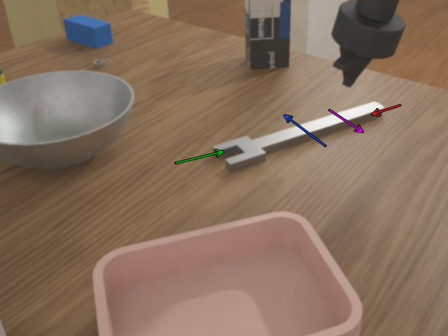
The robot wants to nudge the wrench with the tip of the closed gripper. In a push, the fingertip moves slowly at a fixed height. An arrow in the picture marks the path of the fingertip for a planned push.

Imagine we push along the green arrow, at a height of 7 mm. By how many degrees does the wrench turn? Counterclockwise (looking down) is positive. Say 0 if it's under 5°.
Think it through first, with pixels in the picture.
The push goes from (175, 163) to (222, 151).
In the picture, it goes mostly right.
The center of mass is at (299, 134).
The push's line passes through the center of mass.
Pushing right, through the center of mass, slides it with almost no turn.
Answer: 0
